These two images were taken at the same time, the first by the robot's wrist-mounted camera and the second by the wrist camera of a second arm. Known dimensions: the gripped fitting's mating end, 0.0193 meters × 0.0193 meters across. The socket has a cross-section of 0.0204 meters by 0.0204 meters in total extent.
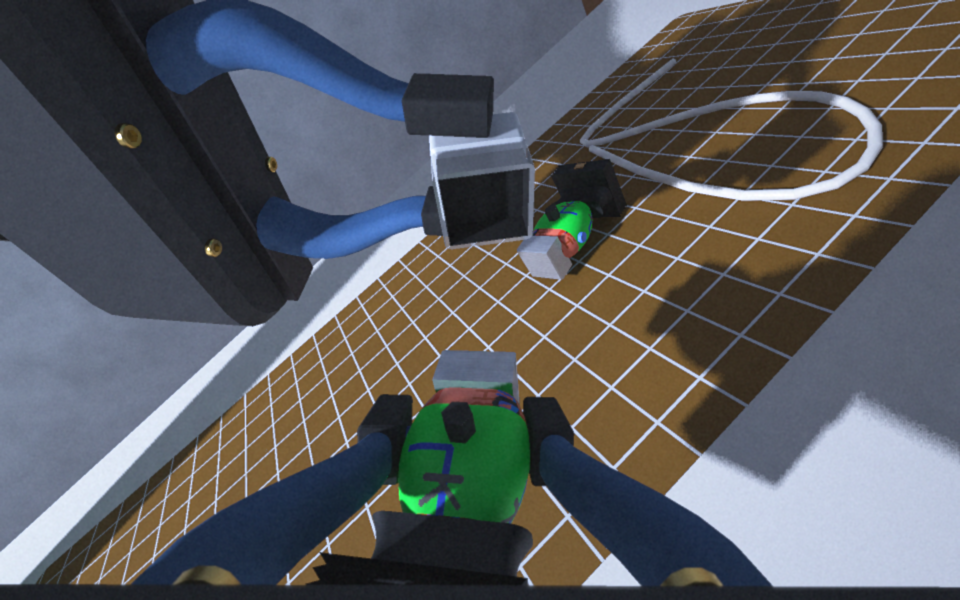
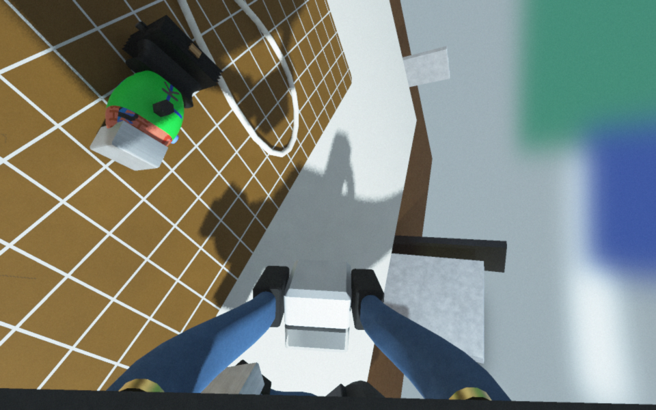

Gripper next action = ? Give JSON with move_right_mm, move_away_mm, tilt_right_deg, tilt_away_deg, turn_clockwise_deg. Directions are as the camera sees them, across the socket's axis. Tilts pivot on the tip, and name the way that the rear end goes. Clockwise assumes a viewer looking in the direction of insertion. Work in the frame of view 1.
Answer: {"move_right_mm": 7.3, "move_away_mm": -36.3, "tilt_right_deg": 13, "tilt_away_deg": 17, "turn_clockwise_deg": 2}
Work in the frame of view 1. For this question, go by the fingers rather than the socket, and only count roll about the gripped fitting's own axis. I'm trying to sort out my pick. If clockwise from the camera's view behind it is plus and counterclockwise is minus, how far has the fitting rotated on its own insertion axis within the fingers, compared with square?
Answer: -8°
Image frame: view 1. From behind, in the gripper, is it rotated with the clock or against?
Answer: against
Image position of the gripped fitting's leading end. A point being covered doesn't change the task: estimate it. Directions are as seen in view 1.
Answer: x=482, y=375
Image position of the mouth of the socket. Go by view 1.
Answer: x=486, y=210
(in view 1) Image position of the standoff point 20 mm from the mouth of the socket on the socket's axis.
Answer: x=498, y=272
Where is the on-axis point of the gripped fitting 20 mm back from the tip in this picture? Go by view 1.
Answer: x=469, y=439
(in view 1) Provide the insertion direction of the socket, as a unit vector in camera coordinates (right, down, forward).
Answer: [-0.12, -0.78, 0.61]
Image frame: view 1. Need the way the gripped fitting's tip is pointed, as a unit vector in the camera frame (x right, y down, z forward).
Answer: [0.14, -0.59, 0.80]
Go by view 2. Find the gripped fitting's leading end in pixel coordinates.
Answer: x=227, y=380
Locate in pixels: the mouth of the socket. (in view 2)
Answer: x=319, y=326
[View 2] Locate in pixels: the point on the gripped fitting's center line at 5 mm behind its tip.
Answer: x=230, y=392
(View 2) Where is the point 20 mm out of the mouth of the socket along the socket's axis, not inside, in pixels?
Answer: x=318, y=365
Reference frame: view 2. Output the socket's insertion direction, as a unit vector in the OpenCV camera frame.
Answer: [0.03, -0.94, -0.33]
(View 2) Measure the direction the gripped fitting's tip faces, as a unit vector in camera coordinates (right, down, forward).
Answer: [-0.24, -0.97, -0.07]
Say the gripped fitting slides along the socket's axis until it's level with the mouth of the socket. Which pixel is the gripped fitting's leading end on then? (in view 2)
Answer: x=221, y=333
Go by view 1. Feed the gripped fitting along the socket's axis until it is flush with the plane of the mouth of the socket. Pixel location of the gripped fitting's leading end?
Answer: x=473, y=305
